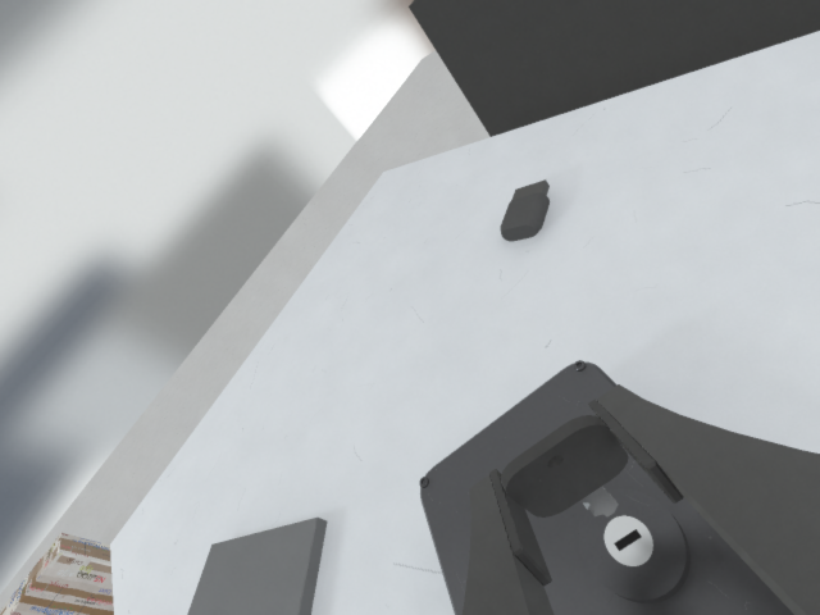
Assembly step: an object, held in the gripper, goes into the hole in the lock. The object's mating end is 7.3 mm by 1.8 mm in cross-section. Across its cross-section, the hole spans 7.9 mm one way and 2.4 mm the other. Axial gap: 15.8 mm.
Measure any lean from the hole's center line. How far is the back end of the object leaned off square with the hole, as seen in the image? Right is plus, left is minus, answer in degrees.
1.9°
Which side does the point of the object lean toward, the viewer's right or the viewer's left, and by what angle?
The viewer's left, 1.9°
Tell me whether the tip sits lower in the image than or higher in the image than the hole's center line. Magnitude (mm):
higher, 3.0 mm
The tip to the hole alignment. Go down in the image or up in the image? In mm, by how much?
down, 3.0 mm
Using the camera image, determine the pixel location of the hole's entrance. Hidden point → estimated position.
(627, 540)
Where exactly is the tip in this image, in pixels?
(608, 511)
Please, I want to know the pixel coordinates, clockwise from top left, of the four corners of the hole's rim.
(613, 543), (636, 528), (642, 536), (619, 551)
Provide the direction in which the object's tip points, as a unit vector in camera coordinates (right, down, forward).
[0.59, 0.59, 0.55]
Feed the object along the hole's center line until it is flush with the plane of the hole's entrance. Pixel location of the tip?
(627, 528)
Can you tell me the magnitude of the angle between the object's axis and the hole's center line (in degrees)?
1.9°
